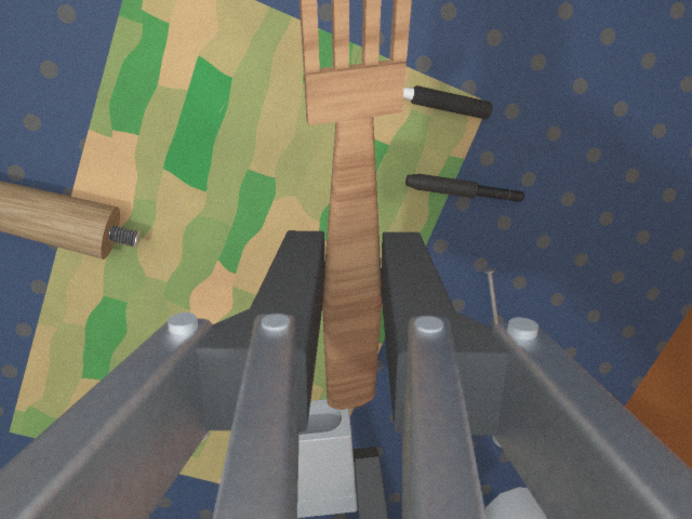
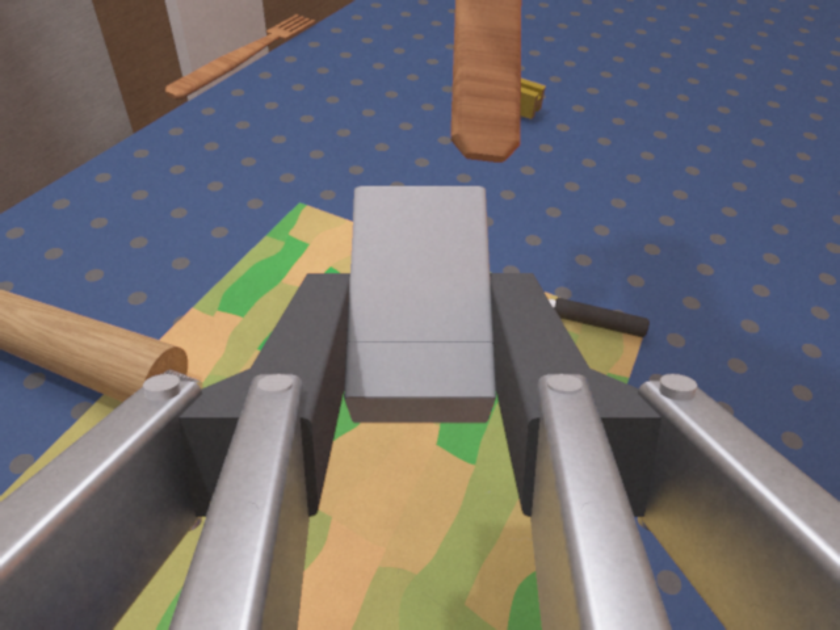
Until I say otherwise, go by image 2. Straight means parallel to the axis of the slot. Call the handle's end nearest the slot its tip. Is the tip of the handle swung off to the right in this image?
No.

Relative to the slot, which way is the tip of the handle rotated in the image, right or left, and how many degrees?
Left, 3 degrees

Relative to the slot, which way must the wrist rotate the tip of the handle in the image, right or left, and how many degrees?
Right, 3 degrees

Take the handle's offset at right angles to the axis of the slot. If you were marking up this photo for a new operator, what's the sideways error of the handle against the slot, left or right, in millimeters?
Right, 15.0 mm

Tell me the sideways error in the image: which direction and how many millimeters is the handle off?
Right, 15.0 mm

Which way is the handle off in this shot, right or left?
It's off to the right.

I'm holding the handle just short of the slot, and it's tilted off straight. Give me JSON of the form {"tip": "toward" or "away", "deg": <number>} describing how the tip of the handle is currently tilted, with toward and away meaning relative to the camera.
{"tip": "away", "deg": 11}

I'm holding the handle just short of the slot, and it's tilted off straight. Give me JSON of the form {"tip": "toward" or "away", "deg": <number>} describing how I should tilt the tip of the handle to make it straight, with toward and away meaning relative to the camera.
{"tip": "toward", "deg": 11}

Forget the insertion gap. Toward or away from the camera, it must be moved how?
Away from the camera

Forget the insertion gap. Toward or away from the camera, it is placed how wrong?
Too much toward the camera
